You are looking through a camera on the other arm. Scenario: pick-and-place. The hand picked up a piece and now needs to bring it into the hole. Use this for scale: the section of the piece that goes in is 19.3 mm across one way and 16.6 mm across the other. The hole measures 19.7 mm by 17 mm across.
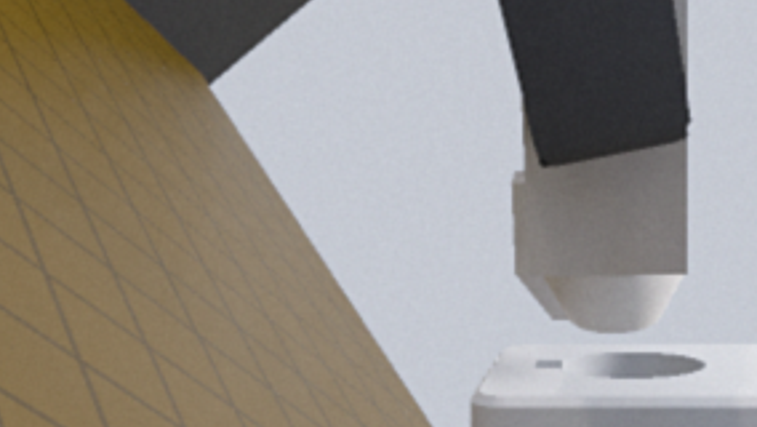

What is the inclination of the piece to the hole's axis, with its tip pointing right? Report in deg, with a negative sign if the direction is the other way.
1
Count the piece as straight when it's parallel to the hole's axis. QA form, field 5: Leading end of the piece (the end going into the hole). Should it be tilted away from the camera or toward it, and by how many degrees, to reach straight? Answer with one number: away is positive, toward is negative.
-16°
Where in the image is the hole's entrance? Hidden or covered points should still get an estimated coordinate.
(632, 364)
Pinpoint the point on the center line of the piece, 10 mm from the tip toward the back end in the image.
(612, 232)
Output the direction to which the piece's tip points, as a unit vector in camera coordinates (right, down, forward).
[0.01, 0.94, 0.34]
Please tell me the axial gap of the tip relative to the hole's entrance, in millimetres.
5.8
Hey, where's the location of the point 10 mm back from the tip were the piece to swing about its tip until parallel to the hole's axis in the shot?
(614, 227)
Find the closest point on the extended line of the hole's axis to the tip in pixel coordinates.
(632, 314)
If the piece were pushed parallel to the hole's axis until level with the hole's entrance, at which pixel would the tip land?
(614, 364)
